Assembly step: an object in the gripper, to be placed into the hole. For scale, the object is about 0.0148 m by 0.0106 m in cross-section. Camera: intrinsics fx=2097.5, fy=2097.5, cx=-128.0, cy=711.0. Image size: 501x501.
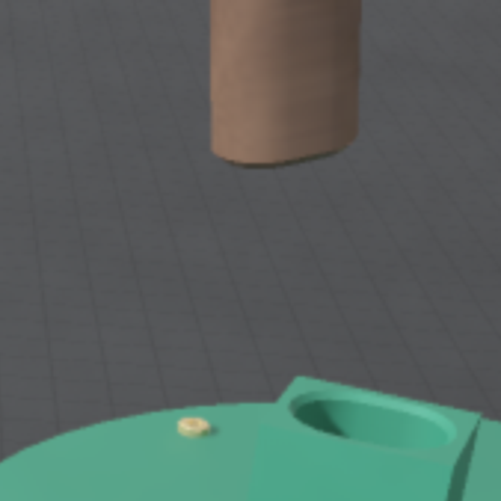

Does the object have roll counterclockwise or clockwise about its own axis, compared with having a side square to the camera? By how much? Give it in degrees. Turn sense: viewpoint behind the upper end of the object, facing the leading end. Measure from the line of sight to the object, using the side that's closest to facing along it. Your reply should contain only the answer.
counterclockwise, 27.5°
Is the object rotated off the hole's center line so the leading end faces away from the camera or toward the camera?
away
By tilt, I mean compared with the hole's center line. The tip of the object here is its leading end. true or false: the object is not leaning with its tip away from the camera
false
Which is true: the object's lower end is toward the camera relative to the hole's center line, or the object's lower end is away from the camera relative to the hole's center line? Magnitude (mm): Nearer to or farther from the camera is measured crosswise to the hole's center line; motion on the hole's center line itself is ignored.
away, 2.3 mm
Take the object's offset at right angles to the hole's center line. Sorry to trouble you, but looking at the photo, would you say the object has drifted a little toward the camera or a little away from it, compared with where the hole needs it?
away
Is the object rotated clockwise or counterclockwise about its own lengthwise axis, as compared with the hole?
counterclockwise
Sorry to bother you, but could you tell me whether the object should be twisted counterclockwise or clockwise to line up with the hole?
Clockwise
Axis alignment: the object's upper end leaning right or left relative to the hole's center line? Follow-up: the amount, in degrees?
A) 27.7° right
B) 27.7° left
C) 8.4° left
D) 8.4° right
C
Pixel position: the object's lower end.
x=284, y=150
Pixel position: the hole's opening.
x=372, y=418
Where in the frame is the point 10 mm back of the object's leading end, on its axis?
x=285, y=50
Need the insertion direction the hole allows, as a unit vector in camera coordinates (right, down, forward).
[-0.06, 0.86, 0.51]
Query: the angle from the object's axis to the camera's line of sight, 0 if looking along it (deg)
70.8°
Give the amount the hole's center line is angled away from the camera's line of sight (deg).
68.8°
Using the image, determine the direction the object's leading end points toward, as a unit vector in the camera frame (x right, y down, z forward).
[0.10, 0.83, 0.55]
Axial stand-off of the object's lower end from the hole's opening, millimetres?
26.0 mm
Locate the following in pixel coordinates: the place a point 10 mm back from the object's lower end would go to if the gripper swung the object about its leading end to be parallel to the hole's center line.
x=301, y=48
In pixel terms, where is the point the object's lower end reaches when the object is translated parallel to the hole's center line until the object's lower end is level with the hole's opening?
x=245, y=392
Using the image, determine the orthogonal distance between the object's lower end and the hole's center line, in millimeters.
13.7 mm
